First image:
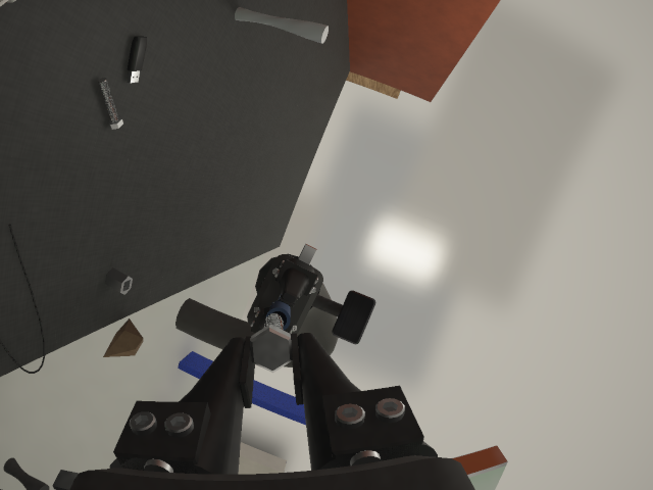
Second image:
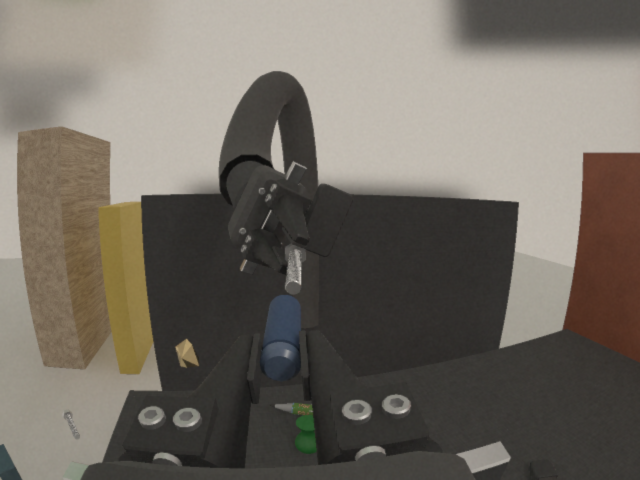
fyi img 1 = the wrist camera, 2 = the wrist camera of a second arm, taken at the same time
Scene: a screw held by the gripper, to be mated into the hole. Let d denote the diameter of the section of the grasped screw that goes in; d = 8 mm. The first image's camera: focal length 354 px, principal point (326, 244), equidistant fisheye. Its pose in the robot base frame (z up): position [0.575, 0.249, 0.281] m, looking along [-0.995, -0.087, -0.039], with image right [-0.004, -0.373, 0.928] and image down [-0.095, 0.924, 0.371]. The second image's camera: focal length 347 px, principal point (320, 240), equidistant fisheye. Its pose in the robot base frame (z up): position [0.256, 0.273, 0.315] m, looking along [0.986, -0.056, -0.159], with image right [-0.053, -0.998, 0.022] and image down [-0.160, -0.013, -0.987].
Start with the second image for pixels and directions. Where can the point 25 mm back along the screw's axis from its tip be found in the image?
(294, 268)

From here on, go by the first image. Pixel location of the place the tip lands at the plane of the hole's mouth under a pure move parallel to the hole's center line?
(276, 313)

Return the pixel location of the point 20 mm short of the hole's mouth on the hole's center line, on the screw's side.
(276, 326)

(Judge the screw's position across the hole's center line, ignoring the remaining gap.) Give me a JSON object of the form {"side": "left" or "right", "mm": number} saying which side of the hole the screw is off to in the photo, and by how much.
{"side": "left", "mm": 0.8}

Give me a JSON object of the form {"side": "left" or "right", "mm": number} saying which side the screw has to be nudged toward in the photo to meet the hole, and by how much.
{"side": "right", "mm": 0.8}

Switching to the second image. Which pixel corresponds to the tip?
(293, 287)

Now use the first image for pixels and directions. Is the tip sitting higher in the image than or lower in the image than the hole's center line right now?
higher

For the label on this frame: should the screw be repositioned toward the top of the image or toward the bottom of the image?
Bottom

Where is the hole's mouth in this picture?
(278, 319)

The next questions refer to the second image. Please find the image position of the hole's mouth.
(285, 308)

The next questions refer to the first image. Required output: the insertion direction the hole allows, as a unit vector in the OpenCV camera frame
[-0.10, 0.05, 0.99]

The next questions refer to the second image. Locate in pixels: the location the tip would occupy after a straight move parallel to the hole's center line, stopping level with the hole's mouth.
(291, 313)

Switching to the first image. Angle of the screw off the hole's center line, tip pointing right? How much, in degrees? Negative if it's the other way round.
-1.6

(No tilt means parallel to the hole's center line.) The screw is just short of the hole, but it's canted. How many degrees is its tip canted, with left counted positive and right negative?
+1.6°

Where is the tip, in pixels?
(274, 321)

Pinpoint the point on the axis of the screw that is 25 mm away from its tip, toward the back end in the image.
(273, 332)

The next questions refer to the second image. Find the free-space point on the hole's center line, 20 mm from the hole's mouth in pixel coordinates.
(286, 289)
